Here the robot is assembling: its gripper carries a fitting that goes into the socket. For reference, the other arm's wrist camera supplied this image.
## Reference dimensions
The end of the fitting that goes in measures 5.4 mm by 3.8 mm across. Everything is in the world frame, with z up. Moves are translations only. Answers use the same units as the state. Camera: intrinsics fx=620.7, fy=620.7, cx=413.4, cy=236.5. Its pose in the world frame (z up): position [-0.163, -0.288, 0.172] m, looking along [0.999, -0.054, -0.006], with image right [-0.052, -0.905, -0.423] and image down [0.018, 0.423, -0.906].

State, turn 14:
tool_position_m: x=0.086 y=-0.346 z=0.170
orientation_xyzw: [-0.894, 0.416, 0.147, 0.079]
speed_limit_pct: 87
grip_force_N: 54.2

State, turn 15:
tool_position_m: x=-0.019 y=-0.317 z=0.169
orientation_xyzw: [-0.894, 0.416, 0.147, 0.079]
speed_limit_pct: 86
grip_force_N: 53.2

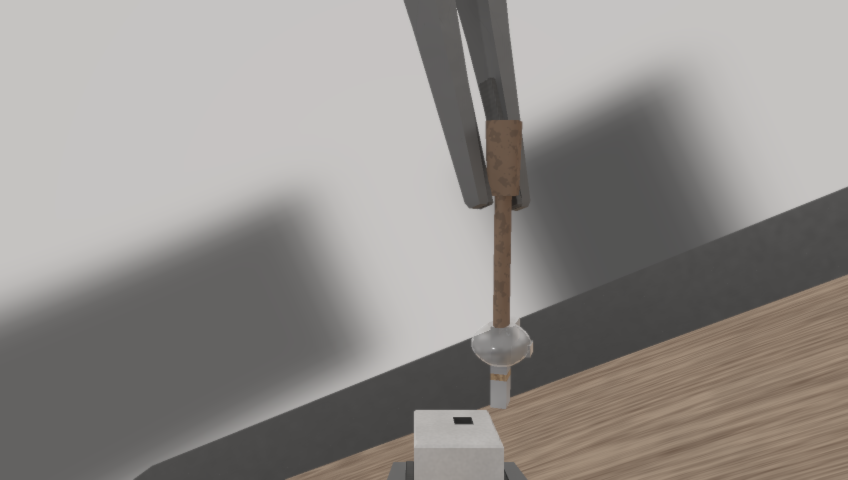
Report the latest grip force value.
53.2 N

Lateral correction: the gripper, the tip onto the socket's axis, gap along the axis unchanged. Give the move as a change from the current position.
x=0.000 y=0.008 z=0.004

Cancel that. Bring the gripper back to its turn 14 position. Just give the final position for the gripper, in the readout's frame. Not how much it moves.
x=0.086 y=-0.346 z=0.170
